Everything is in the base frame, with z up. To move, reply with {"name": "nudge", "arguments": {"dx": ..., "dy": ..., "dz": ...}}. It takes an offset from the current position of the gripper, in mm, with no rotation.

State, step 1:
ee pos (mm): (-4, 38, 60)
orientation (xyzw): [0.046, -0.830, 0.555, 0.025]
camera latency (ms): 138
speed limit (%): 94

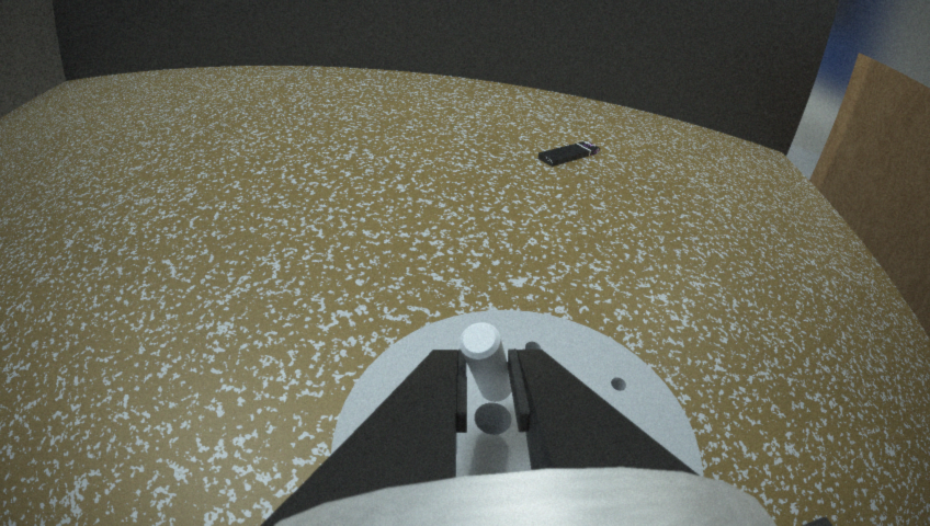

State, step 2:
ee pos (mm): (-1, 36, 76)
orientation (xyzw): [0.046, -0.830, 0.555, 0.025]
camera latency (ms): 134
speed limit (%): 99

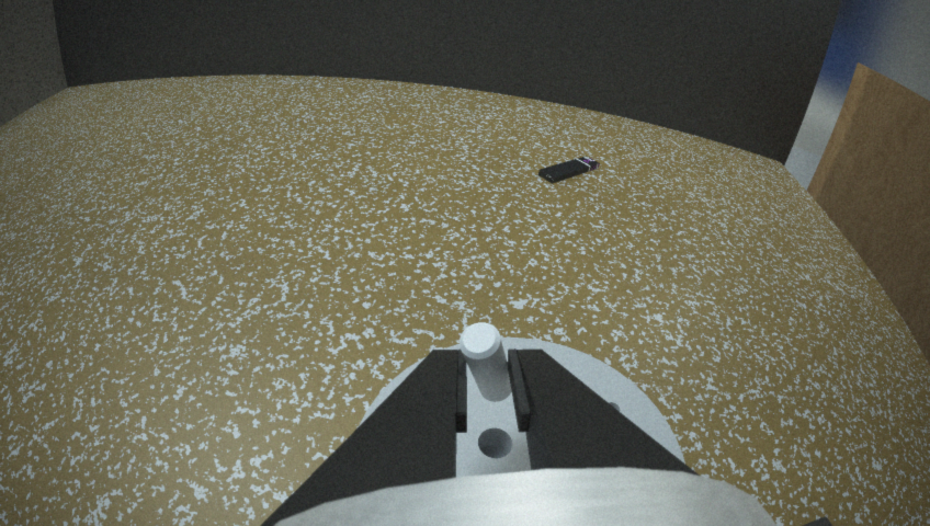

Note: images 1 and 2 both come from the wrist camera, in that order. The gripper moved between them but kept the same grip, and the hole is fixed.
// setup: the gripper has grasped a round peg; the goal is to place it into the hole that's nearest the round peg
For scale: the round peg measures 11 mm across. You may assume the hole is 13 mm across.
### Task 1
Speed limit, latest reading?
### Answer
99%

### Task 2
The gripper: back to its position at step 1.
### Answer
{"name": "nudge", "arguments": {"dx": -3, "dy": 2, "dz": -16}}
